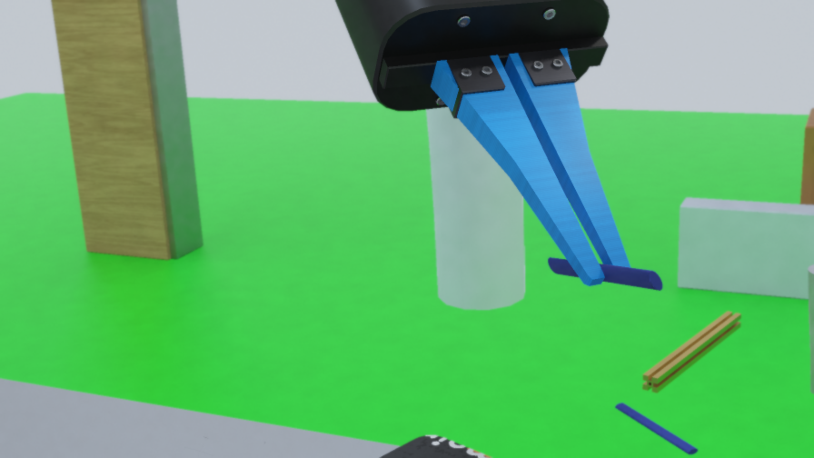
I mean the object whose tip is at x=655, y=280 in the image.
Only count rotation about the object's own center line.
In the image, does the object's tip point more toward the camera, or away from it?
toward
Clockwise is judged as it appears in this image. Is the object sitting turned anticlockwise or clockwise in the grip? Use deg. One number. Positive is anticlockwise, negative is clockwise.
29
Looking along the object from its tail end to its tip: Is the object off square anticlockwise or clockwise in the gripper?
clockwise
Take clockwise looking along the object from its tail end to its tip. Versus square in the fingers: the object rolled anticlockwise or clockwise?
clockwise
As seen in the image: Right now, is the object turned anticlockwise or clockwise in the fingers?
anticlockwise
